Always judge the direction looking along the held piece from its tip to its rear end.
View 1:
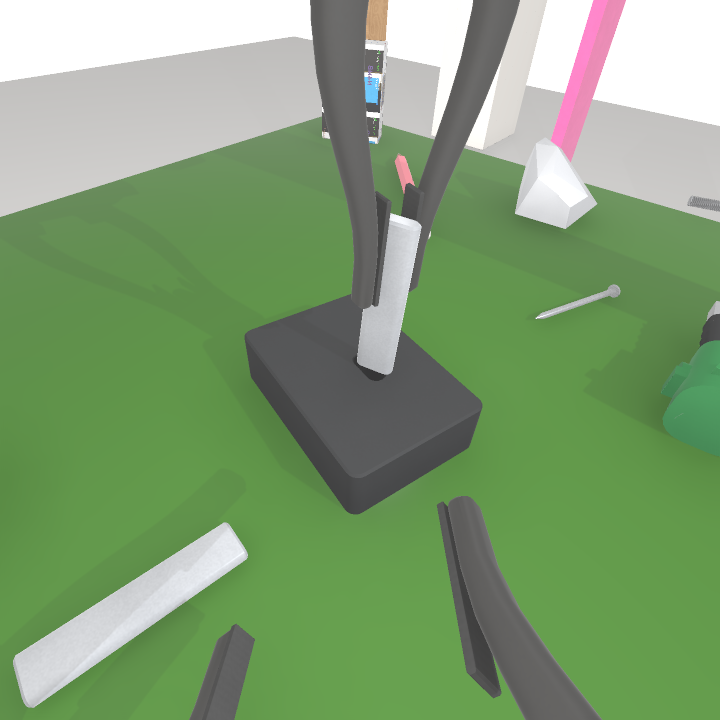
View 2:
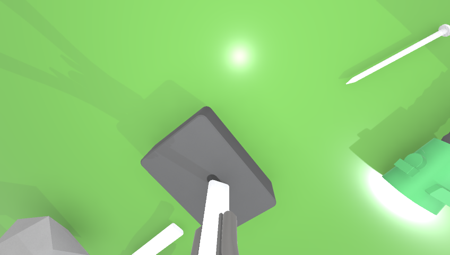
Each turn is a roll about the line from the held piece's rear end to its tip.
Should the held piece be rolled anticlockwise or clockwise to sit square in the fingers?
Anticlockwise
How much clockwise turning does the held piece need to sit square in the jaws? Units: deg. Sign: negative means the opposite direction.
-31
